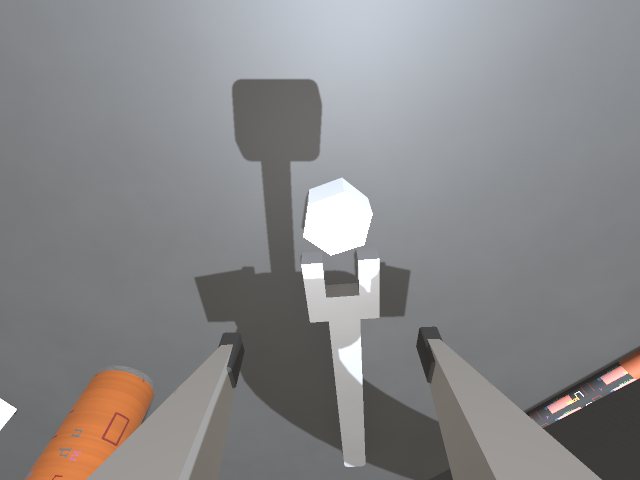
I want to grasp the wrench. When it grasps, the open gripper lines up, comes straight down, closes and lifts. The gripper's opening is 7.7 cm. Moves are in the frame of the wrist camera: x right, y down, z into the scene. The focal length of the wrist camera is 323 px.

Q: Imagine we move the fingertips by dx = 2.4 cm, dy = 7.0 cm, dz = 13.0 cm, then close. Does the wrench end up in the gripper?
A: Yes.

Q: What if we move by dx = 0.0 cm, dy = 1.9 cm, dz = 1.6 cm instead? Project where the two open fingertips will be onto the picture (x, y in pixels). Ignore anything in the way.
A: (250, 369) and (407, 365)

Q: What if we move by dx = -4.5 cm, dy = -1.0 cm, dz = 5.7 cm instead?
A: (192, 296) and (316, 292)

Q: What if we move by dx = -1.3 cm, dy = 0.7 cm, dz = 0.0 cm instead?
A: (214, 358) and (388, 353)

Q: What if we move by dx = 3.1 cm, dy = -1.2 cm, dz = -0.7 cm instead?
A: (312, 318) and (497, 312)
